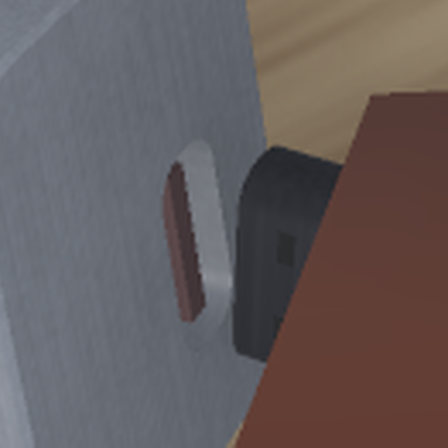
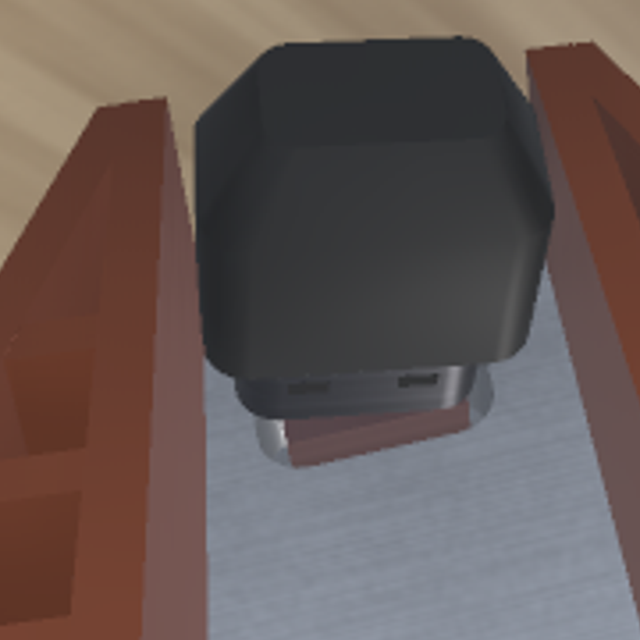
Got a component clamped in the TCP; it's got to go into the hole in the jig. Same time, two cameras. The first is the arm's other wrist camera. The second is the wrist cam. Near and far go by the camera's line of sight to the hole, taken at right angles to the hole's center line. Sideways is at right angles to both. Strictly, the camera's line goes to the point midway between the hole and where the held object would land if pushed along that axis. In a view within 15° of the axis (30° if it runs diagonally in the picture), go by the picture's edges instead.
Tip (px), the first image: [255, 249]
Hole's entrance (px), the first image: [198, 245]
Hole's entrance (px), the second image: [373, 404]
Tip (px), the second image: [354, 373]
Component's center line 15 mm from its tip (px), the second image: [369, 219]
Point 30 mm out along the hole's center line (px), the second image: [323, 90]
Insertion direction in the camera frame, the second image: [0.04, 0.60, 0.80]
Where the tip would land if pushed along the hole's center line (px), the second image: [361, 411]
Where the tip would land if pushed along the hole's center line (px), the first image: [194, 237]
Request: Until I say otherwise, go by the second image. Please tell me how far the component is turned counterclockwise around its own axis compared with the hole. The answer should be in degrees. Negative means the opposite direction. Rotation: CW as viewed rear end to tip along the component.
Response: -5
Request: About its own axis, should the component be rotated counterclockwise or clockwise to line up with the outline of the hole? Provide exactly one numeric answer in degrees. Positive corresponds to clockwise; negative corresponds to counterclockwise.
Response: -5
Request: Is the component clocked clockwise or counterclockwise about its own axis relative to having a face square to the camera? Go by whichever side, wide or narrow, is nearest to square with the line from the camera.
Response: Counterclockwise
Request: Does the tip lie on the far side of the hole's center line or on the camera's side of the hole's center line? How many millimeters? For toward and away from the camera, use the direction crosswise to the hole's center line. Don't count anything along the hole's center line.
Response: 0.3 mm to the camera's side
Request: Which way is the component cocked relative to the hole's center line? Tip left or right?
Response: Left
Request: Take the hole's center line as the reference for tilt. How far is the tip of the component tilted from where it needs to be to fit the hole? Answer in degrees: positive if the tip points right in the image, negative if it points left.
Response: -8°
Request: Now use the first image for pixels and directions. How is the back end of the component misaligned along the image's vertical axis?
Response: Tilted down
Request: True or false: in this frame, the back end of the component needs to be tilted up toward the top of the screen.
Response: True
